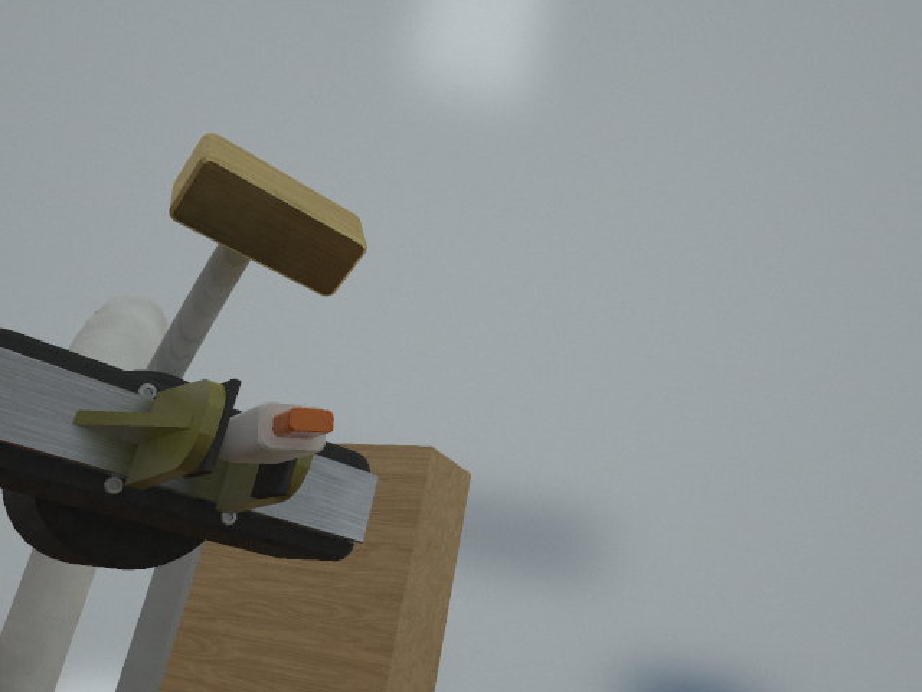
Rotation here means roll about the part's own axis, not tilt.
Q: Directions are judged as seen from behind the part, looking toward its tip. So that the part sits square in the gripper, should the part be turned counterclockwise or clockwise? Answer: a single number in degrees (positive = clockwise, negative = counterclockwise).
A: -14
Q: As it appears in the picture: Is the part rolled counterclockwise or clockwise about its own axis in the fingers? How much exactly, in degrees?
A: 14° counterclockwise
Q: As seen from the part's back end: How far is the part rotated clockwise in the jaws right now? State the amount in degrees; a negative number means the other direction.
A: 14
